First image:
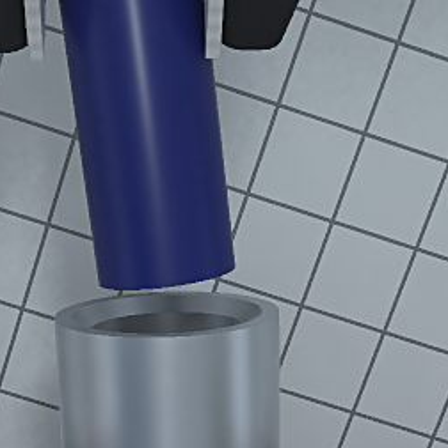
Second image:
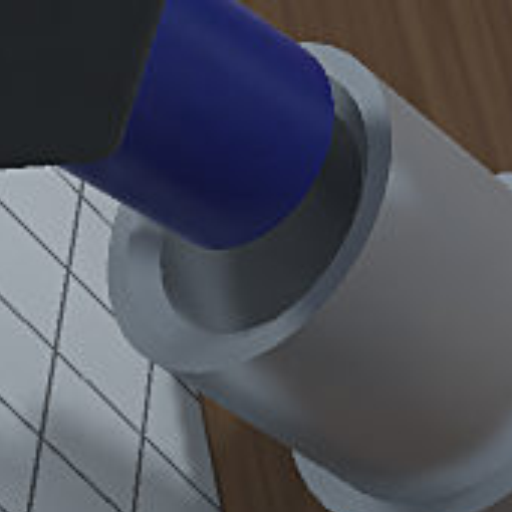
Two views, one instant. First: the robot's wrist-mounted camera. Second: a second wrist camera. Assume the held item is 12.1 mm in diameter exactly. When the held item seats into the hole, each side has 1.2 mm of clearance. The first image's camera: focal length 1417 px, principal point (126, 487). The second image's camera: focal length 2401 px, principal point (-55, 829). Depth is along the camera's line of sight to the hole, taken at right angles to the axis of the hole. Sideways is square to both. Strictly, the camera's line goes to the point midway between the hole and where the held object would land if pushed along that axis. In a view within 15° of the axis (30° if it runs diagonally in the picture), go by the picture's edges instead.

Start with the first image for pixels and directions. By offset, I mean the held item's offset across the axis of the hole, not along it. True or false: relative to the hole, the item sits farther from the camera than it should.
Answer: False

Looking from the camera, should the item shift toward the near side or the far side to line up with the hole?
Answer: Far side

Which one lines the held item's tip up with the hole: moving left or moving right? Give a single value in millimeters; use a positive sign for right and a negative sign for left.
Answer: -0.1

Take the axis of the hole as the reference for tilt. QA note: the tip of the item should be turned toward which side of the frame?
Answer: Left

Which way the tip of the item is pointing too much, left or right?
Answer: It points too much to the right.

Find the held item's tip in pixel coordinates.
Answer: (166, 275)

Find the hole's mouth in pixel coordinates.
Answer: (166, 312)

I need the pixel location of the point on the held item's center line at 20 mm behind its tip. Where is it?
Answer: (137, 38)

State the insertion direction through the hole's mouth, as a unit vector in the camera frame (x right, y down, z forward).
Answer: [0.04, 0.95, 0.32]

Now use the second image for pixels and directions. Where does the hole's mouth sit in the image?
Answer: (242, 207)

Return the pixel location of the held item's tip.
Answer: (243, 145)

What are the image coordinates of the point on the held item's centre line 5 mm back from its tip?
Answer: (189, 110)

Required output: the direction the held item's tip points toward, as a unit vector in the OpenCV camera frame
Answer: [0.68, 0.17, 0.72]

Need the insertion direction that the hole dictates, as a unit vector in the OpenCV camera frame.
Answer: [0.69, 0.26, 0.68]

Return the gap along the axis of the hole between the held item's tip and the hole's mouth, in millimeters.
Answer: 4.0 mm

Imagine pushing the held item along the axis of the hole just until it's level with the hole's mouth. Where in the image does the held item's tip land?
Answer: (285, 176)

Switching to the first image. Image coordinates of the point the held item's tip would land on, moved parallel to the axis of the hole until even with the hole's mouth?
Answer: (168, 319)
